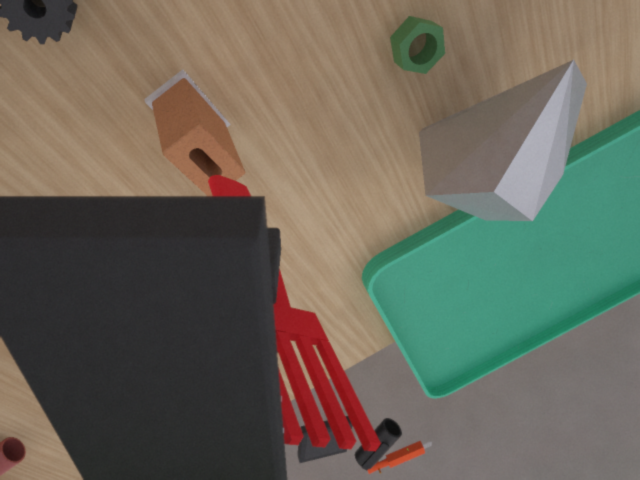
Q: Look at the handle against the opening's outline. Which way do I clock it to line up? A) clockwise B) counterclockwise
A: A
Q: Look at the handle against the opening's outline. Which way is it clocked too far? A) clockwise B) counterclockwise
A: B
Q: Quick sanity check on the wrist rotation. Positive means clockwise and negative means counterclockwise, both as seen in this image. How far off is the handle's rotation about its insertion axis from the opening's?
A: -28°
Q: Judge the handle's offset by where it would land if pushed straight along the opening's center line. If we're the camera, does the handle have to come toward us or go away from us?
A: toward us
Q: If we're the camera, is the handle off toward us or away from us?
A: away from us
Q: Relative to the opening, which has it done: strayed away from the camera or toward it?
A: away
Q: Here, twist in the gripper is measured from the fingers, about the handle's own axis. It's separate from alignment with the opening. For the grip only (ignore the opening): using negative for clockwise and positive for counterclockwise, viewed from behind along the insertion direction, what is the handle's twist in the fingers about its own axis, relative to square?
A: -31°
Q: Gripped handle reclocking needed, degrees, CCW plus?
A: +31°
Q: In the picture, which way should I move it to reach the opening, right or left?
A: left
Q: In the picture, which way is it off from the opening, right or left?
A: right
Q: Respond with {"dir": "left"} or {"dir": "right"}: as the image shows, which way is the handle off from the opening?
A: {"dir": "right"}
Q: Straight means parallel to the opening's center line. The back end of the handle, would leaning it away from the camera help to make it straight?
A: Yes
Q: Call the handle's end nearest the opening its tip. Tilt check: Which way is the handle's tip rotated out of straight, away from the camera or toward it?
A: The tip is rotated 10° away from the camera.
